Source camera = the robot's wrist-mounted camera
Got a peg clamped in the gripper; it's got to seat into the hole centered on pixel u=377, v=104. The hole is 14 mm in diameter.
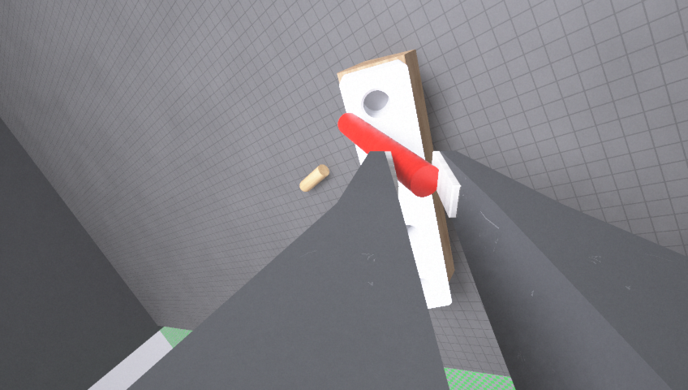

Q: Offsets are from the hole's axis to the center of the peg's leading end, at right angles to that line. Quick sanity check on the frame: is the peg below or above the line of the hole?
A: Below
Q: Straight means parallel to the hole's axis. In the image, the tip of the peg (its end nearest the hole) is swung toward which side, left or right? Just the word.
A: left
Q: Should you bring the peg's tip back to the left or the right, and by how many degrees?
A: The right, 21°
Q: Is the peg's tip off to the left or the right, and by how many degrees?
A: The left, 21°
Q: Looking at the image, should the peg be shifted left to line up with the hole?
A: No
